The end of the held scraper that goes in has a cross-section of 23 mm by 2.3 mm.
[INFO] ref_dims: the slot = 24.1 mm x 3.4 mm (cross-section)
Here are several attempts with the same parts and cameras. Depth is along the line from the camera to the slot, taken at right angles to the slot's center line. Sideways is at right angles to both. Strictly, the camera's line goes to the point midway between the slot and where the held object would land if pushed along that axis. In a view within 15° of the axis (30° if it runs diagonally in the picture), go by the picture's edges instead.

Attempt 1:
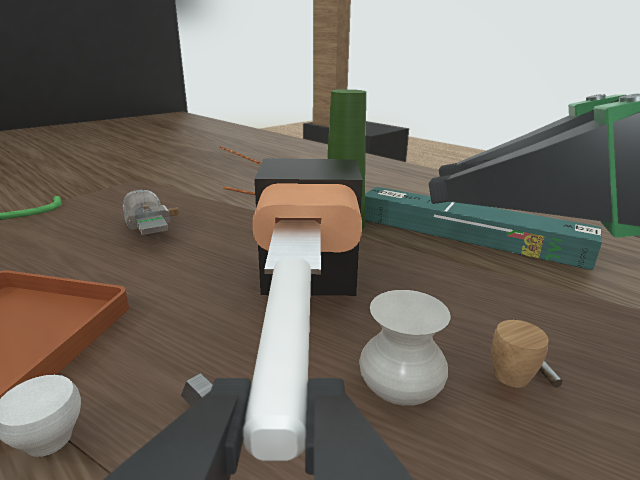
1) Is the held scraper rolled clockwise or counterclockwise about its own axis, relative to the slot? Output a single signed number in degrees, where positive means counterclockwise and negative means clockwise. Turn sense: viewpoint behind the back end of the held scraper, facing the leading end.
0
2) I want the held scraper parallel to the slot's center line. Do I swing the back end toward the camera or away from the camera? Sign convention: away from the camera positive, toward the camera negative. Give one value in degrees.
0
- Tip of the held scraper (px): (298, 221)
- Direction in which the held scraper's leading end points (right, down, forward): [-0.01, -0.42, 0.91]

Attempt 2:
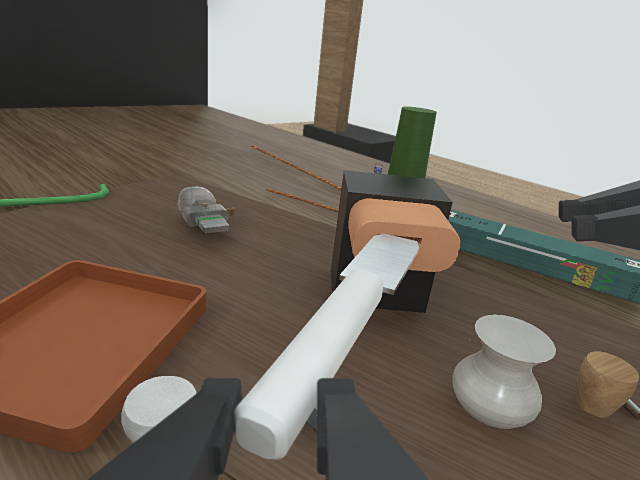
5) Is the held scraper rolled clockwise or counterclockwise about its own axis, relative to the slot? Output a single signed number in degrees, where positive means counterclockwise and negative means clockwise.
2
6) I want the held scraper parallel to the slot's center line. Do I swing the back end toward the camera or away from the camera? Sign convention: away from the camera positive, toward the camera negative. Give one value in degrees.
13
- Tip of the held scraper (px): (399, 238)
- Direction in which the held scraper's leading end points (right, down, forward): [0.40, -0.35, 0.85]

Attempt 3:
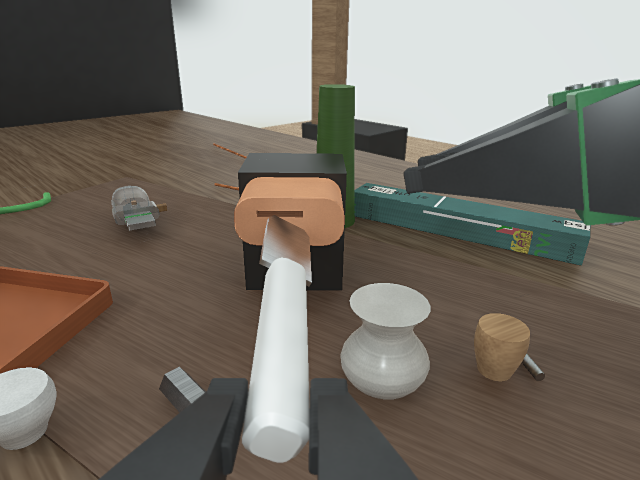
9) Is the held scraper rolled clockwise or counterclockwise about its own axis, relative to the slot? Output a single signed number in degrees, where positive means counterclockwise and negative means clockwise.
-29
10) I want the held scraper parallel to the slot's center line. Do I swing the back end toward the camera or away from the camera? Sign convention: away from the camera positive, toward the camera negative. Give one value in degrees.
1
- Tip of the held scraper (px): (288, 223)
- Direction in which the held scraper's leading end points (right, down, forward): [-0.05, -0.41, 0.91]

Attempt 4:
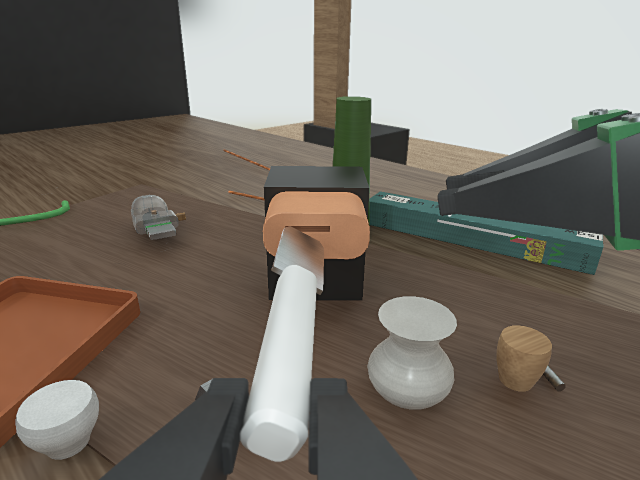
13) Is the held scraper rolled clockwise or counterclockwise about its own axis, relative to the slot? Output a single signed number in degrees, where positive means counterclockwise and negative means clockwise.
-28
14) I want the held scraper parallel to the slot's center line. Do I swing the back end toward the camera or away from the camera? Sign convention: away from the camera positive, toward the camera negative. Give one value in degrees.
3
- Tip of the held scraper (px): (304, 234)
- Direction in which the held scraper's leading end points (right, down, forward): [0.01, -0.37, 0.93]

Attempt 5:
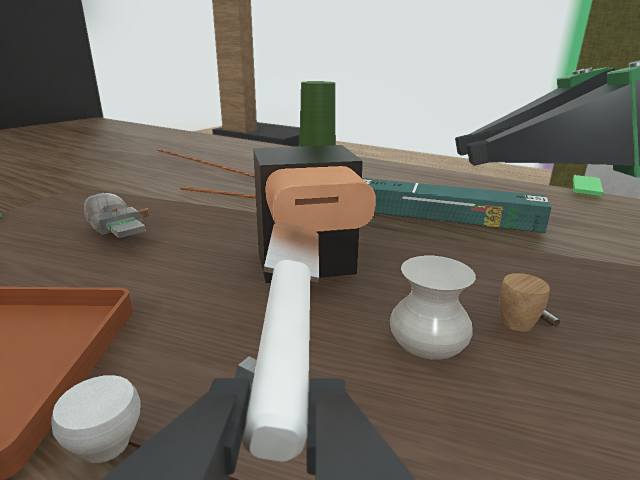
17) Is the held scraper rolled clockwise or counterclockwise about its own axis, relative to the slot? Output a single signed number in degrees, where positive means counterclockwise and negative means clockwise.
-13
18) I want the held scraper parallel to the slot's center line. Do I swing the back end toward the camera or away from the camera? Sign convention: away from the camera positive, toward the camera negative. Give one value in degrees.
6
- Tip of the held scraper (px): (296, 225)
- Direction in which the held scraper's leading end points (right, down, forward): [-0.02, -0.40, 0.91]

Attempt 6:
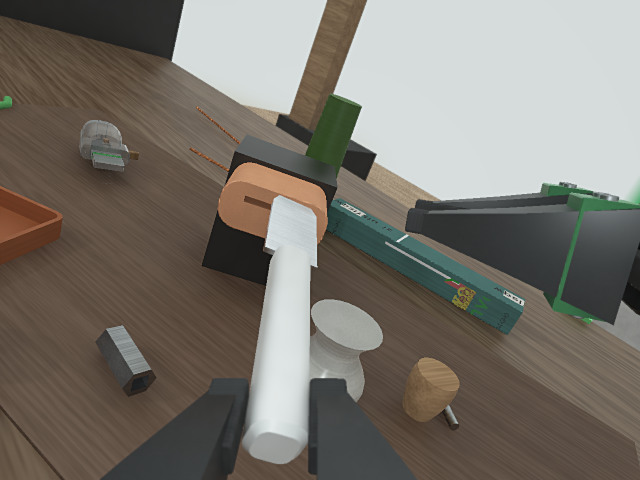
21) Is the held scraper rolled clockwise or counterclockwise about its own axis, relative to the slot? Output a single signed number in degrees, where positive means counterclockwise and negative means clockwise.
-6
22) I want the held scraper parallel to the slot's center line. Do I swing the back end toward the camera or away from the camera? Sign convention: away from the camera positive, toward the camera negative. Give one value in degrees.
-4
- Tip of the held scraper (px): (295, 202)
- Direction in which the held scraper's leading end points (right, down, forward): [-0.02, -0.50, 0.87]

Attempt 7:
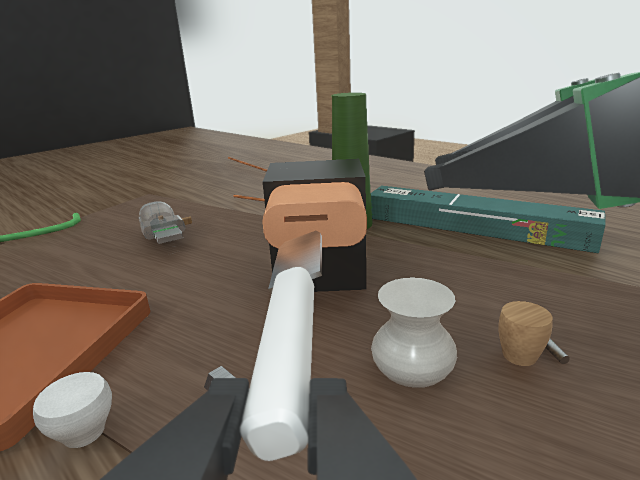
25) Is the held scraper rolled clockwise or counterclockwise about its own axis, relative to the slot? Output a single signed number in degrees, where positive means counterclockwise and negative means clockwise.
18
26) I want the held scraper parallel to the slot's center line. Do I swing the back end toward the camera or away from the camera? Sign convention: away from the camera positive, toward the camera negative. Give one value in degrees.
3
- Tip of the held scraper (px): (301, 237)
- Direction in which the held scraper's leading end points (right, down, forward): [0.00, -0.36, 0.93]

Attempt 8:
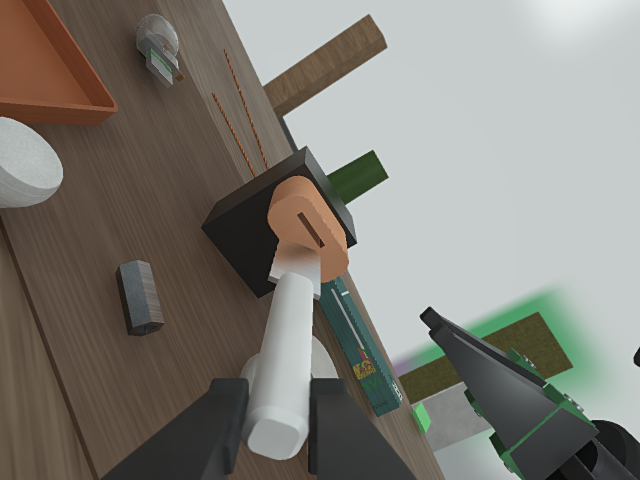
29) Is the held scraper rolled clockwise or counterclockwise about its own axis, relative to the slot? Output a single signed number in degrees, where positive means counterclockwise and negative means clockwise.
34
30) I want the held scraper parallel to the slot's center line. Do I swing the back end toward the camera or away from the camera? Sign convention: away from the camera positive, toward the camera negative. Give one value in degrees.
6
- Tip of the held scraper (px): (300, 245)
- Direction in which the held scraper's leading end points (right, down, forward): [0.00, -0.32, 0.95]
